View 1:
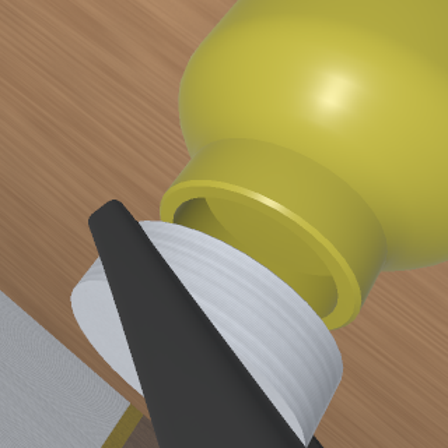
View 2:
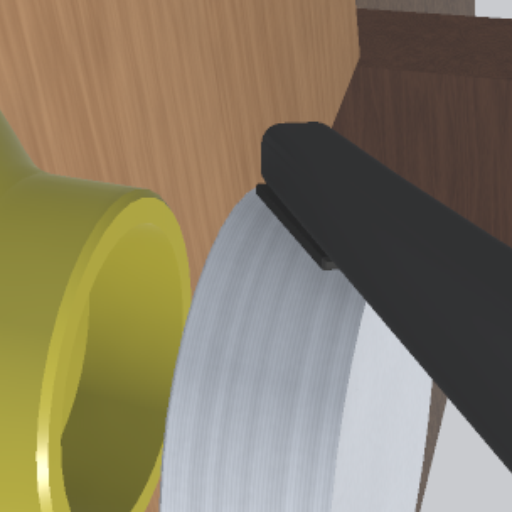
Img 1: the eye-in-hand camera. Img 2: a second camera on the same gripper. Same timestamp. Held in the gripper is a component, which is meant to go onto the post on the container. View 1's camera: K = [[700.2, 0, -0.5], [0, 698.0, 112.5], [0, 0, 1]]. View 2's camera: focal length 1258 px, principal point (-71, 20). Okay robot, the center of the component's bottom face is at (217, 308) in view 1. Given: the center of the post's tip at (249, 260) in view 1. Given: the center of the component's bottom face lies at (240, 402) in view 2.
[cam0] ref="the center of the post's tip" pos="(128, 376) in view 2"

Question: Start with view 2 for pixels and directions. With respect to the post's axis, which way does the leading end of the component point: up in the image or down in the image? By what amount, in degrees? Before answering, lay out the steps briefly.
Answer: Leading end at (240, 402)
10 mm back along its center line: (334, 425)
If it were straight, that would be at (335, 425)
The difference has a component of 0.0 px down in the image
At about 10.02 px/mm, that's 0.0 / 10.02 = 0.0 mm
Its tail end leans asin(0.0 / 10) = 0° that way
So: 0°
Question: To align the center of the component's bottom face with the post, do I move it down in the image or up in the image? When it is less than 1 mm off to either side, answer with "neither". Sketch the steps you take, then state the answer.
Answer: Leading end at (240, 402), post at (128, 376)
Gap along the axis ≈ 12.8 mm
Pushed straight on, it lands at (128, 375)
Its miss has a component of 0.7 px up in the image
Scale that way ≈ 9.16 px/mm
Offset = 0.7 / 9.16 = 0.1 mm
So: neither
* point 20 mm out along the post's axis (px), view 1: (199, 337)
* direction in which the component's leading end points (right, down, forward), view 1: [0.63, -0.63, 0.46]
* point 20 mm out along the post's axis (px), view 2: (306, 419)
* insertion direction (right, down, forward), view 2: [-0.85, -0.08, 0.52]
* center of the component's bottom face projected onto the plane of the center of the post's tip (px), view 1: (248, 260)
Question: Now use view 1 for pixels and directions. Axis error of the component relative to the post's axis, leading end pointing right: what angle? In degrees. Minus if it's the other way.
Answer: 0
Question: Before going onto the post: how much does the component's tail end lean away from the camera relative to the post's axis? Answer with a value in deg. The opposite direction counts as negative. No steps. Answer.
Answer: 0
